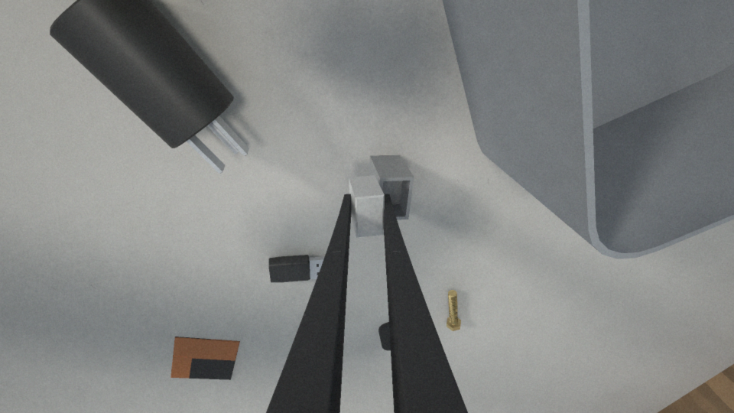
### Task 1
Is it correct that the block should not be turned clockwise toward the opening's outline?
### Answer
No

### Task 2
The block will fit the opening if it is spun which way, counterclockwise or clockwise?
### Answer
clockwise

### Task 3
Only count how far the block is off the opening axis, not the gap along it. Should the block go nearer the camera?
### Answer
No

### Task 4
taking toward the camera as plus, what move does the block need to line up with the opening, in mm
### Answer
-10.2 mm

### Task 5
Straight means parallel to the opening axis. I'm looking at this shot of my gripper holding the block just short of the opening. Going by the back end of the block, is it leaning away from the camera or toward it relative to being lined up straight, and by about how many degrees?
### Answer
Toward the camera, 3°

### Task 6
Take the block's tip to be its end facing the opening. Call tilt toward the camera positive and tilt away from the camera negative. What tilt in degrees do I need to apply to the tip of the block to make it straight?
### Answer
+3°

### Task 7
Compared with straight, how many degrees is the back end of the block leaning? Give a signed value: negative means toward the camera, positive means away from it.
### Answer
-3°

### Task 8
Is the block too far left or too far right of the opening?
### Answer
left
